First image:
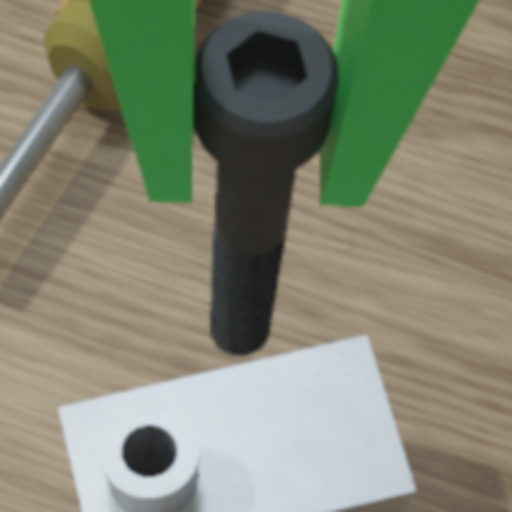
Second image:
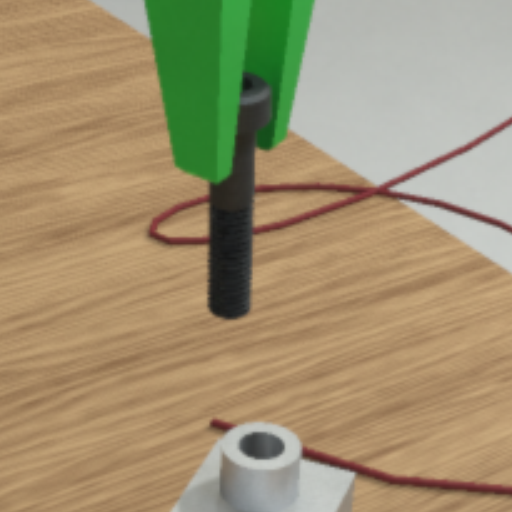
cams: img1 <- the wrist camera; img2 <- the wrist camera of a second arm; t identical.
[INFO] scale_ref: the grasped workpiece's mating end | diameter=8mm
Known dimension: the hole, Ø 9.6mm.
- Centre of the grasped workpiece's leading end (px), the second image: (229, 308)
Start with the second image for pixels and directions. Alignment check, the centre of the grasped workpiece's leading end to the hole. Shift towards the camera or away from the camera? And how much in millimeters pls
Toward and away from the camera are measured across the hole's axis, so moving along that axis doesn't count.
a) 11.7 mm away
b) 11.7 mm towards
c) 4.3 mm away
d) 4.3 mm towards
a
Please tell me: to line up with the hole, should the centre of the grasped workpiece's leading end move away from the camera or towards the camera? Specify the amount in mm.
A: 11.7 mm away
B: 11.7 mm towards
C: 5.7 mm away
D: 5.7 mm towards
A
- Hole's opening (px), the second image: (261, 445)
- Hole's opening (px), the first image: (149, 451)
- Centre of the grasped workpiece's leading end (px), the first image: (239, 329)
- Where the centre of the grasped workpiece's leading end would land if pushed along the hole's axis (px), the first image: (233, 451)
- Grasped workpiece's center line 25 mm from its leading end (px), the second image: (231, 183)
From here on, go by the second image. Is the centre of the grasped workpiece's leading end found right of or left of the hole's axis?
Left
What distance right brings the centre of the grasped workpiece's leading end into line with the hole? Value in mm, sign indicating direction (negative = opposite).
7.6
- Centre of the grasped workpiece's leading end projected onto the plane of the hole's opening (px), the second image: (222, 478)
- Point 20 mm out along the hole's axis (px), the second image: (266, 362)
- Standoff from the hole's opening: 38.6 mm
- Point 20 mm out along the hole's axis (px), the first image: (140, 396)
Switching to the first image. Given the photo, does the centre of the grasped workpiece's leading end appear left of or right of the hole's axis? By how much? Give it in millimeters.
Right, 13.9 mm
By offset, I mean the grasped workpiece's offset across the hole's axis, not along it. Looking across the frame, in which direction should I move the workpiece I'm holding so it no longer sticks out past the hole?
To the left.
